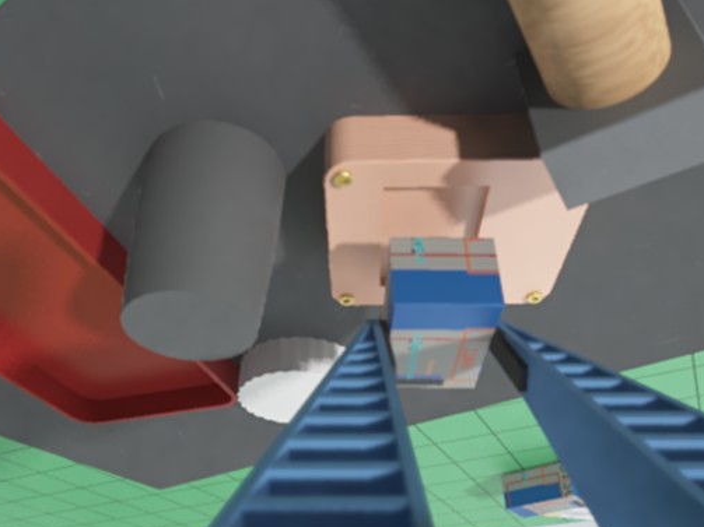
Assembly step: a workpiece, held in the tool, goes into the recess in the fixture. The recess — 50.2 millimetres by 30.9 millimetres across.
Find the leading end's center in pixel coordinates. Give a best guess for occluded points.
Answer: [431, 285]
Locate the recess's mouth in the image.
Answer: [429, 241]
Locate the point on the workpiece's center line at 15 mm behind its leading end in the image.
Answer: [435, 327]
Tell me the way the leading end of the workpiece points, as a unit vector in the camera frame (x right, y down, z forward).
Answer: [0.01, -0.80, 0.60]
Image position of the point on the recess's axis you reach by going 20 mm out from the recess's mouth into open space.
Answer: [434, 292]
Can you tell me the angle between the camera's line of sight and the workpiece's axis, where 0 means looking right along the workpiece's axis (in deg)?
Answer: 55
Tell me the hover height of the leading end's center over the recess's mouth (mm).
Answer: 15.3
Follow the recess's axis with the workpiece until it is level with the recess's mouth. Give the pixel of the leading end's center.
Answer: [427, 247]
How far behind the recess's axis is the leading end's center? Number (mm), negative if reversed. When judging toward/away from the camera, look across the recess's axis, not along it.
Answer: 3.2
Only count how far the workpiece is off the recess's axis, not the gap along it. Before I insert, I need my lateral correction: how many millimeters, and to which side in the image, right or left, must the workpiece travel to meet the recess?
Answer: 0.7 mm, right
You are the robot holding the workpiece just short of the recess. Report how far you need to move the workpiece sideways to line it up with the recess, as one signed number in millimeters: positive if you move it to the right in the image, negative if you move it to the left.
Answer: +0.7 mm
